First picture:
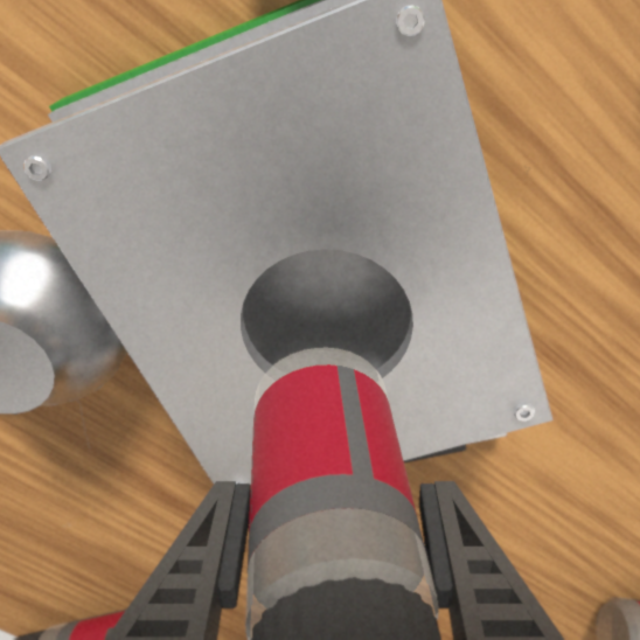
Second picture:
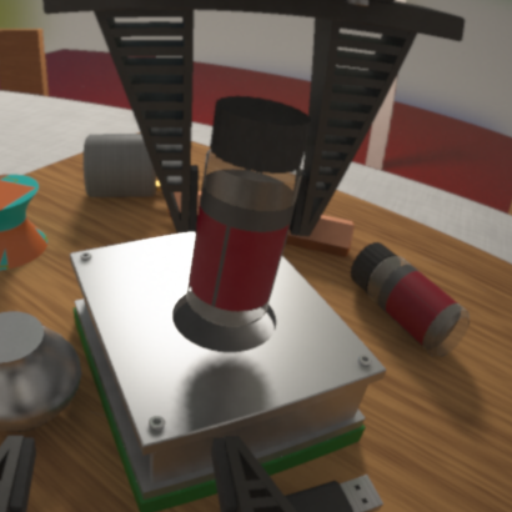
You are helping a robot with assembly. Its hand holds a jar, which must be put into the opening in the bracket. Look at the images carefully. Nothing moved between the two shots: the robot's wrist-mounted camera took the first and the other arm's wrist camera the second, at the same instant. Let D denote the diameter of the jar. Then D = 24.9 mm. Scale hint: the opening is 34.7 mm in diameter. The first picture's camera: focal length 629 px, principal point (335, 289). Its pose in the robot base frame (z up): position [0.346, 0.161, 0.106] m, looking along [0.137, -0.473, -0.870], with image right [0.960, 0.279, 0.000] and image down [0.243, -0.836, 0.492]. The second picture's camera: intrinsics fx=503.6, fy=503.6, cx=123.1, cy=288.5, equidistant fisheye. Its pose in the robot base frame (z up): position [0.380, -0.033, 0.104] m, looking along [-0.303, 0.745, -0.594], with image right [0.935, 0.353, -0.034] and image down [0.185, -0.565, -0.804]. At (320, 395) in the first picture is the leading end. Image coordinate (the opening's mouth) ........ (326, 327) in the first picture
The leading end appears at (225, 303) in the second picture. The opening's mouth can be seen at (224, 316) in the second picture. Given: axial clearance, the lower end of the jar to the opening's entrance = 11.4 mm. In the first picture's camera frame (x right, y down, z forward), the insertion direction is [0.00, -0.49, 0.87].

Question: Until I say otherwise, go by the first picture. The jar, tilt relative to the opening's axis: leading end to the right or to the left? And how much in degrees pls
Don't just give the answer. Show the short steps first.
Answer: Leading end at (320, 395)
30 mm back along its center line: (333, 522)
If it were straight, that would be at (316, 523)
The difference has a component of 17.0 px to the right
At about 6.67 px/mm, that's 17.0 / 6.67 = 2.5 mm
Its tail end leans asin(2.5 / 30) = 5° that way, so its leading end points to the left
Final answer: left, 5 deg
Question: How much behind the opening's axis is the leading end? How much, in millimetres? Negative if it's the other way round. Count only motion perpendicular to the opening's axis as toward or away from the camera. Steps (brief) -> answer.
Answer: The first picture: leading end at (320, 395), opening at (326, 327)
The second picture: leading end at (225, 303), opening at (224, 316)
Let g be the gap along the axis, d the offset away from the first picture's camera, and s the offset to the right in the first picture
s ≈ -0.9 mm
In the first picture it looks 13.0 mm out along the axis: 0.54 g + 0.84 d + 0.01 s = 13.0
In the second picture it looks 3.7 mm out along the axis: 0.78 g - 0.63 d + 0.08 s = 3.7
Solving: g = 11.4 mm, d = 8.1 mm
Final answer: 8.1
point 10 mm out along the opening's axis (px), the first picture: (326, 356)
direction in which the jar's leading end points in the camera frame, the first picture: [-0.08, -0.49, 0.87]
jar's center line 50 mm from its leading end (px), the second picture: (257, 146)
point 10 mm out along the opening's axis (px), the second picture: (227, 291)
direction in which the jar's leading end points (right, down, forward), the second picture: [-0.05, 0.80, 0.60]
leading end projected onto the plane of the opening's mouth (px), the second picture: (222, 332)
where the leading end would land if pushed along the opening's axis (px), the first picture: (321, 360)
